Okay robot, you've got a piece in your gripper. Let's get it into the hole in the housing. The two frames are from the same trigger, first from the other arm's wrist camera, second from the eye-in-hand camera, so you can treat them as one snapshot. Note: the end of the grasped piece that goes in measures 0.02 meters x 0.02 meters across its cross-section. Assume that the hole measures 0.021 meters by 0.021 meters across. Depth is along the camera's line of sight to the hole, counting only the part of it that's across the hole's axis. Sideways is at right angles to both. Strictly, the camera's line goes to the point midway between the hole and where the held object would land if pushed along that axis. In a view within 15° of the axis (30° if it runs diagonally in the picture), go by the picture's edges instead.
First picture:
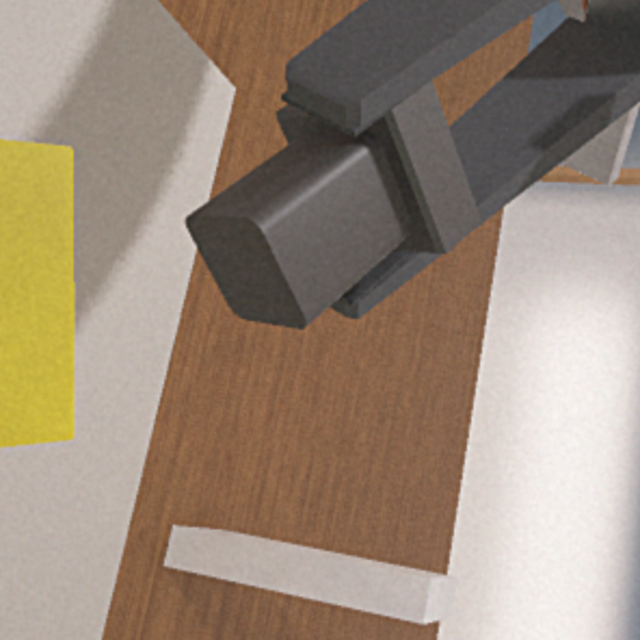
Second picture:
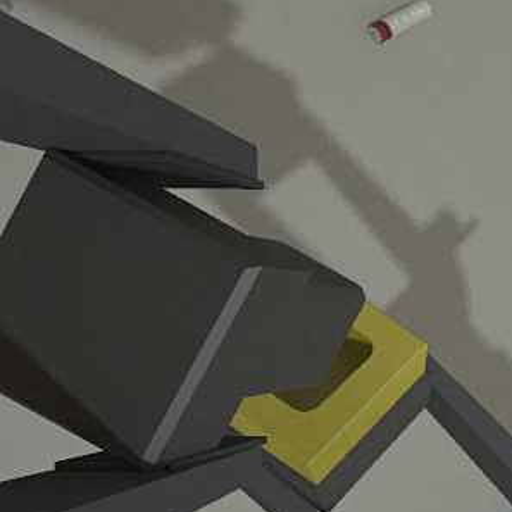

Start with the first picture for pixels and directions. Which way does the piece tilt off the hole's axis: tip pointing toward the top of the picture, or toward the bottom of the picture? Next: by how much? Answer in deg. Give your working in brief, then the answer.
Tip at (244, 272)
30 mm back along its center line: (366, 176)
If it were straight, that would be at (394, 275)
The difference has a component of 97.9 px toward the top of the picture
At about 5.75 px/mm, that's 97.9 / 5.75 = 17.0 mm
Its back end leans asin(17.0 / 30) = 35° that way, so its tip points toward the bottom of the picture
Answer: 35 deg down
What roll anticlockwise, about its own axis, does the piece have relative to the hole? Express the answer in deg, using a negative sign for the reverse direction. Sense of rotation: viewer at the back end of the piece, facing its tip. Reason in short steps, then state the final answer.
Across its tip, its midline runs from (215, 216) to (271, 324)
Matched to the hole, that would run from (211, 216) to (275, 325)
So it's rolled about 6° anticlockwise
Answer: 6
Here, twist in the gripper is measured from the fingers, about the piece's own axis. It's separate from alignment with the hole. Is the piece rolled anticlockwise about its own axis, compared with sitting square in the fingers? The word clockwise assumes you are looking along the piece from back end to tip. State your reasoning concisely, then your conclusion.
Across its tip, its midline runs from (215, 216) to (271, 324)
Square in the fingers, that would run from (238, 224) to (250, 315)
So it's rolled about 29° clockwise
Answer: no
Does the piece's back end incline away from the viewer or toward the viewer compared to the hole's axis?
away
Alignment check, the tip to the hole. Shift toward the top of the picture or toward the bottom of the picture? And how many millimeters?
3.4 mm down
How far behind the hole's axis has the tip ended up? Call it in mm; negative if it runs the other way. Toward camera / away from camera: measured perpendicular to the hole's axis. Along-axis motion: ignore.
-4.7
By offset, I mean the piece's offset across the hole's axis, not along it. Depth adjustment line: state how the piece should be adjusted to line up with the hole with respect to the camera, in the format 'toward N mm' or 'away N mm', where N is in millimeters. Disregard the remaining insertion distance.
away 4.7 mm
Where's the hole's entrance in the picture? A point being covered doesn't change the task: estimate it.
(30, 293)
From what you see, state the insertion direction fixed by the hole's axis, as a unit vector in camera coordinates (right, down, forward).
[-0.77, 0.01, -0.63]
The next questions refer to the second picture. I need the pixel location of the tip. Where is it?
(292, 313)
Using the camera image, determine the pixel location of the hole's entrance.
(304, 352)
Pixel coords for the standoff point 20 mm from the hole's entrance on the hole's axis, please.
(292, 310)
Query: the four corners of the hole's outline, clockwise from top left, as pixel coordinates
(220, 357), (301, 290), (380, 346), (306, 418)
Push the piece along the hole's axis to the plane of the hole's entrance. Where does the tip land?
(310, 376)
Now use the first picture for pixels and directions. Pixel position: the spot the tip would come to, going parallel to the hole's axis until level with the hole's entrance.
(41, 268)
